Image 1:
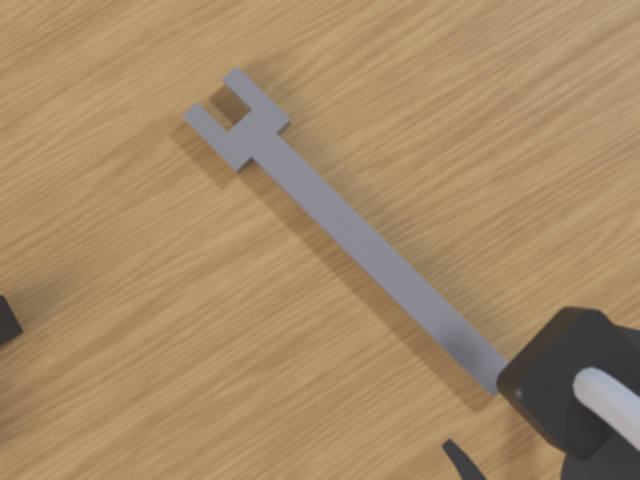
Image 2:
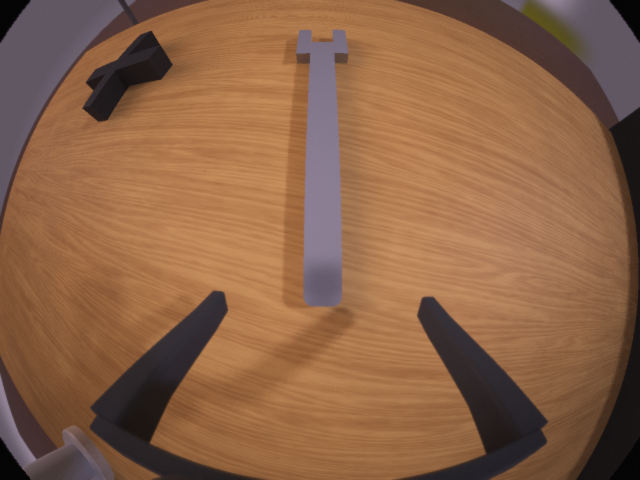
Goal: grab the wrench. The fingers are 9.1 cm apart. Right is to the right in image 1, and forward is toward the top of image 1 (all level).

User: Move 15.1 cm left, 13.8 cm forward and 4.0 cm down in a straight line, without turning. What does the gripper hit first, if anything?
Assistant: The table
